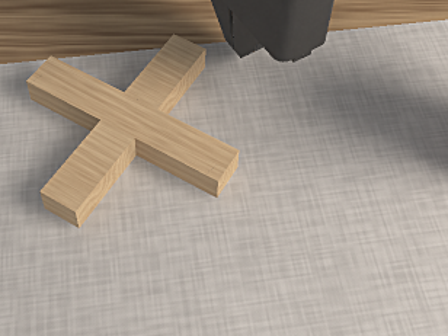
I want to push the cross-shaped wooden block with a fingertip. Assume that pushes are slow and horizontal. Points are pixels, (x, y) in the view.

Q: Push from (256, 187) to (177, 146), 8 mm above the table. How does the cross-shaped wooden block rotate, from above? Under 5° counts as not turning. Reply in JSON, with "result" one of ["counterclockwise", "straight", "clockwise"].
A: {"result": "straight"}

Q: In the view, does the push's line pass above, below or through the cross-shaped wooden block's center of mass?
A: Through it

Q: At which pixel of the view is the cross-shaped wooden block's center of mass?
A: (130, 123)
